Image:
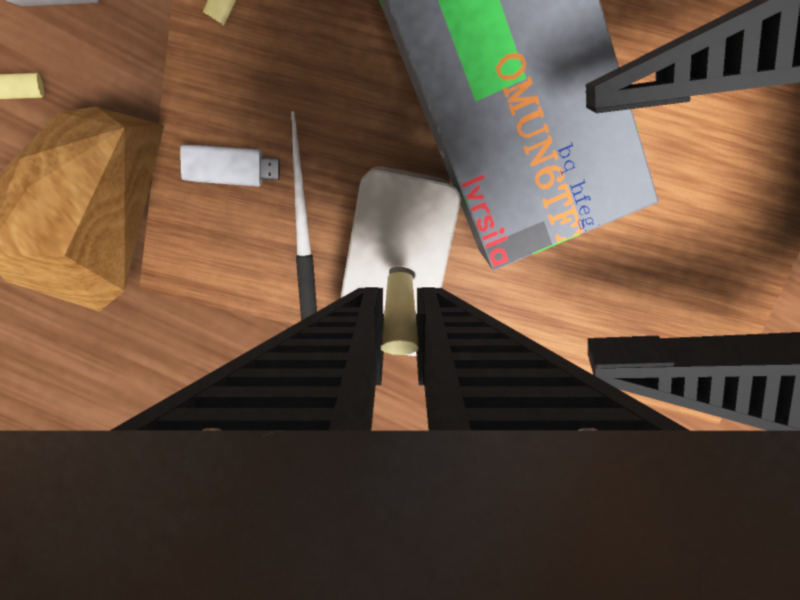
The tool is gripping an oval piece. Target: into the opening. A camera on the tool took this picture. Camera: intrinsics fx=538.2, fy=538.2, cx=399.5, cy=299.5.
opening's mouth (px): (402, 273)
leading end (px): (400, 277)
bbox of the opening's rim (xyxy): [388, 266, 415, 280]
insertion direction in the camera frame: [0.00, -0.28, 0.96]

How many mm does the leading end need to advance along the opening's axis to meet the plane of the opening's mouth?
Can't tell exactly from nearly end-on: roughly 3 to 23 mm. A look from the side would settle it.
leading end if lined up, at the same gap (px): (402, 280)
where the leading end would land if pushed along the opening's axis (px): (400, 270)

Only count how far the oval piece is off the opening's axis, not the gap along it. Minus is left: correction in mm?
0.8 mm

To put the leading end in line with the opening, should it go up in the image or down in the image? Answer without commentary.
down

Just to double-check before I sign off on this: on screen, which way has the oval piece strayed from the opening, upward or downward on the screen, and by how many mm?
Upward, 1.1 mm

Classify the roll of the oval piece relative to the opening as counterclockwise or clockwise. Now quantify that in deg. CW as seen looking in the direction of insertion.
counterclockwise, 11.0°

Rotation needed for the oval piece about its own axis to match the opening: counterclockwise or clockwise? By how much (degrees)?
clockwise, 11.0°
